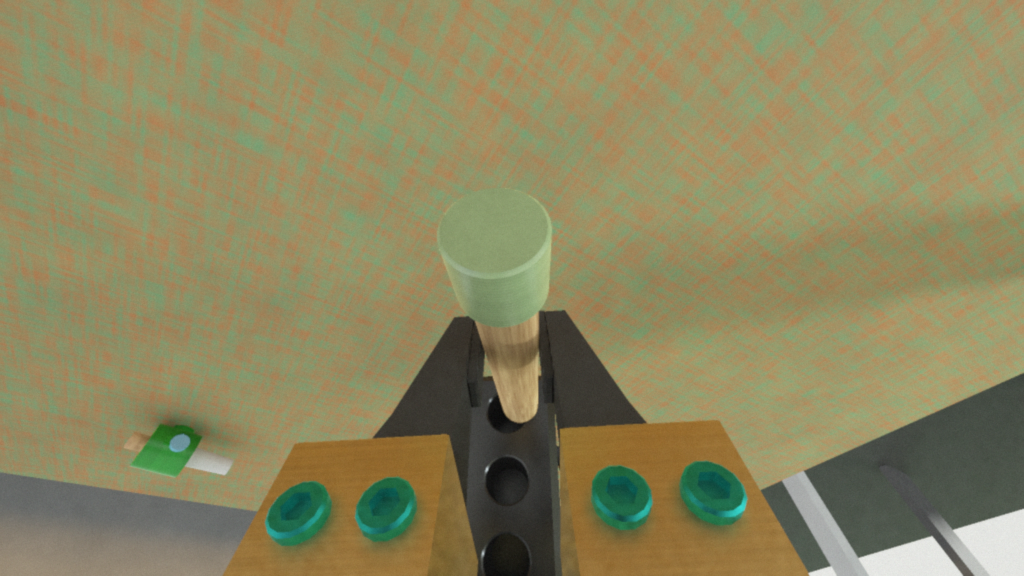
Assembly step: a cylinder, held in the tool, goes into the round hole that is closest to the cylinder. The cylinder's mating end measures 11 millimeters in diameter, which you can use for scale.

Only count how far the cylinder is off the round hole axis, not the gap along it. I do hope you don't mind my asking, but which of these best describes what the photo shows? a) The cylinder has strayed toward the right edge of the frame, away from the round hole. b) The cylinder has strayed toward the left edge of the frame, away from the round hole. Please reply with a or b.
a

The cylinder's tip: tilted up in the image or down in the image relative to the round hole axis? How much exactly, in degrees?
up, 1.1 deg

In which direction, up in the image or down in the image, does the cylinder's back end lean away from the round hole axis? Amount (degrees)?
down, 1.1 deg

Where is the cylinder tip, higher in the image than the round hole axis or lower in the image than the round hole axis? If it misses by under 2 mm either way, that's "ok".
ok

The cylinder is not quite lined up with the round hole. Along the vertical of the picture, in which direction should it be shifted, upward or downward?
Downward

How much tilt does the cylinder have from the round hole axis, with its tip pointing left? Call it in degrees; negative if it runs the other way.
-1.1

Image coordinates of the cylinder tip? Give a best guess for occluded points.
(520, 404)

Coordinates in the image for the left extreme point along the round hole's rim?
(487, 411)

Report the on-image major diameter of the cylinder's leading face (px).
32 px

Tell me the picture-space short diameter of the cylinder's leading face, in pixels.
31 px

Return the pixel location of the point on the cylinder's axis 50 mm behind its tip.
(511, 345)

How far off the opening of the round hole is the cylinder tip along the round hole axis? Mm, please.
Unclear from nearly end-on: roughly 0 to 9 mm. A look from the side would settle it.

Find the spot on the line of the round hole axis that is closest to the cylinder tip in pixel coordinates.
(506, 409)

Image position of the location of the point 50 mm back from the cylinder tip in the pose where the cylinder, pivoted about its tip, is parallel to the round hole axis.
(515, 340)

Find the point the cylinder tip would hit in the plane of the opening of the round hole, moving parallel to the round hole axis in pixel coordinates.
(520, 406)
